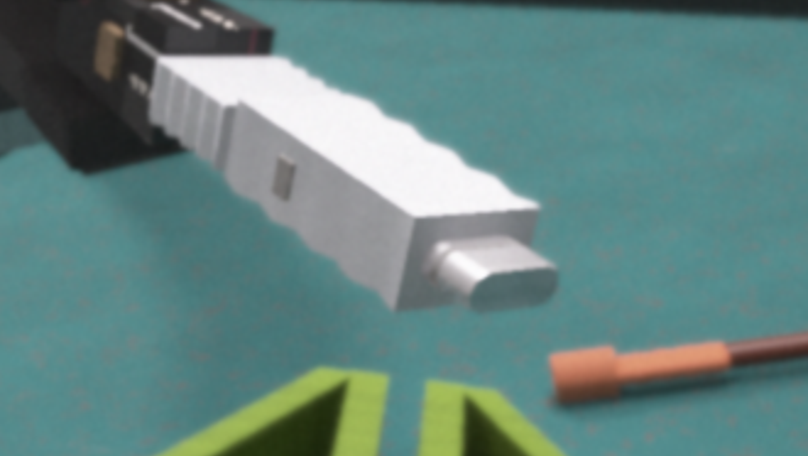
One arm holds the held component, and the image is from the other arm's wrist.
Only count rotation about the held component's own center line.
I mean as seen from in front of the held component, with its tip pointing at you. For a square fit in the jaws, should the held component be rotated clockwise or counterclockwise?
Counterclockwise

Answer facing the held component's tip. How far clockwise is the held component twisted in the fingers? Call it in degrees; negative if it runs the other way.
14.5
